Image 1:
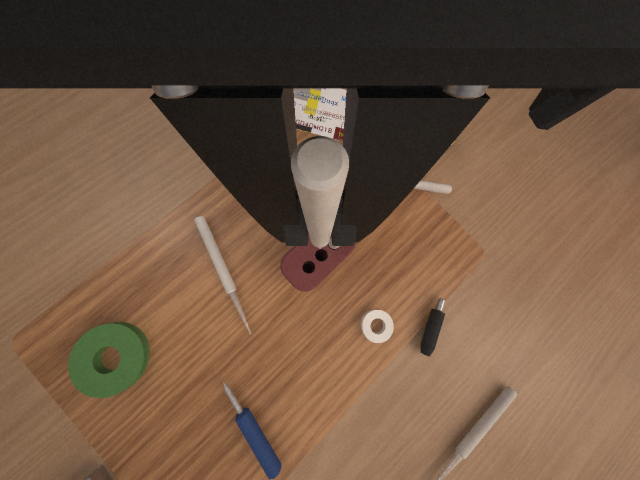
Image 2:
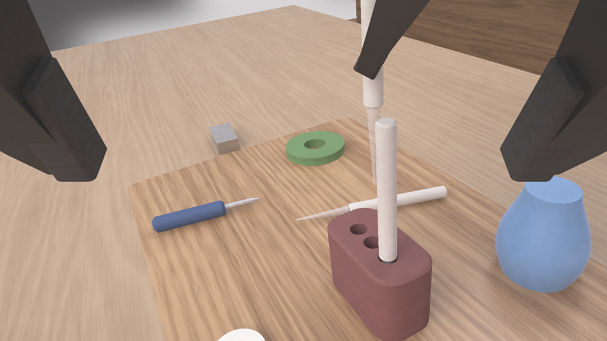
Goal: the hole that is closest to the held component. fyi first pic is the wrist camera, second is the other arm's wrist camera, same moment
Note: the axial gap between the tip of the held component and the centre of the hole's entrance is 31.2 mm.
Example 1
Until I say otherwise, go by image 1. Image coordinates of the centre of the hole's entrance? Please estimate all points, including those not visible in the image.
(321, 255)
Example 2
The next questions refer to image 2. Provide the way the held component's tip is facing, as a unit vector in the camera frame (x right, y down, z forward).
[0.09, 0.90, 0.44]
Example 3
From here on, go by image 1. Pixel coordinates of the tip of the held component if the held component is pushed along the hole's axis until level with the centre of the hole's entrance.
(316, 253)
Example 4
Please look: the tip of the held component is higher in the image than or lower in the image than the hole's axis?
Higher
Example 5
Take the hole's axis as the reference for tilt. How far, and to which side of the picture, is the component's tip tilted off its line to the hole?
4.8° to the right
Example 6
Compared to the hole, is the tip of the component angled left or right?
Right.
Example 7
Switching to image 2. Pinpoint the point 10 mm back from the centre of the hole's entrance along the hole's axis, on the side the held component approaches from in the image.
(371, 226)
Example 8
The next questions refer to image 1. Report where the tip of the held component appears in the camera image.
(320, 248)
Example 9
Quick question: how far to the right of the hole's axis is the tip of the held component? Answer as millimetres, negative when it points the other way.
-3.7
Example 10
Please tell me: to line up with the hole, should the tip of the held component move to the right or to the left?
Right
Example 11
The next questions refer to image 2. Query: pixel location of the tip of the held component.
(374, 184)
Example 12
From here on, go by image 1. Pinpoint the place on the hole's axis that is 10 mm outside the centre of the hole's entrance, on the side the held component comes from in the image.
(322, 253)
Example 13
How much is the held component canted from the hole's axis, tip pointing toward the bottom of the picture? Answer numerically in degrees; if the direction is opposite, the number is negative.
0.0
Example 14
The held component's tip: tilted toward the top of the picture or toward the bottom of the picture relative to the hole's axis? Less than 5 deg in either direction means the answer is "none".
none
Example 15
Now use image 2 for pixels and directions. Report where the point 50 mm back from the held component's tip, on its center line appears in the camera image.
(373, 75)
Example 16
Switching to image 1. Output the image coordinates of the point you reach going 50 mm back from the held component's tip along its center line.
(320, 232)
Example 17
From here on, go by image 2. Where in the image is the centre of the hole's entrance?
(372, 242)
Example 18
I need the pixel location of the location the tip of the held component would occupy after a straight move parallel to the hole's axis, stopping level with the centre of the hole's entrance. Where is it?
(376, 237)
